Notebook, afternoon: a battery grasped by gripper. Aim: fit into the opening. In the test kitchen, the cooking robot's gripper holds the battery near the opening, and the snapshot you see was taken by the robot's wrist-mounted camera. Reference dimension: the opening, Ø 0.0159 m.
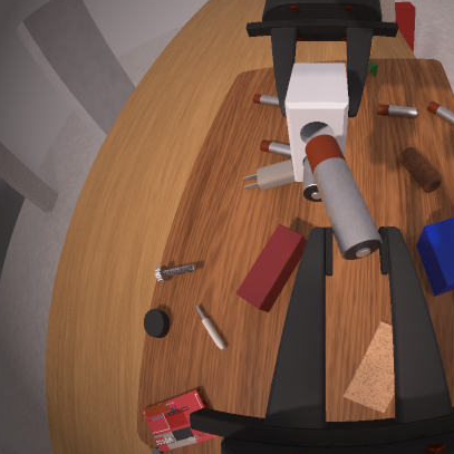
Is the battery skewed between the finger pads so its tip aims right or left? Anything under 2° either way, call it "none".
left

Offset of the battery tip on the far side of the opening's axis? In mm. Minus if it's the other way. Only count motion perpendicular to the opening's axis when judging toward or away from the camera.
-3.0

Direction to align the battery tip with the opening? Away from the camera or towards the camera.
away

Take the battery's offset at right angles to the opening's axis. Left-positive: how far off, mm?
-2.0 mm

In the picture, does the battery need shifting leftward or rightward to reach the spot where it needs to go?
It needs shifting leftward.

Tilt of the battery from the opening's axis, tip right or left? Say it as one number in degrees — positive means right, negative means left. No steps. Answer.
-17

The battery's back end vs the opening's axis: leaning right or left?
right
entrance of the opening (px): (317, 134)
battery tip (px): (321, 146)
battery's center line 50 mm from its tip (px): (362, 250)
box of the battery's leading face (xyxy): [304, 133, 336, 158]
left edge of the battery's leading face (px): (304, 149)
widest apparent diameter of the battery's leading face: 33 px
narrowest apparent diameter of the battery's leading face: 23 px
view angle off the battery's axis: 46°
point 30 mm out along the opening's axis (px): (314, 186)
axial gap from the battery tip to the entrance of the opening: 10.9 mm
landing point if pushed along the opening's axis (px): (321, 130)
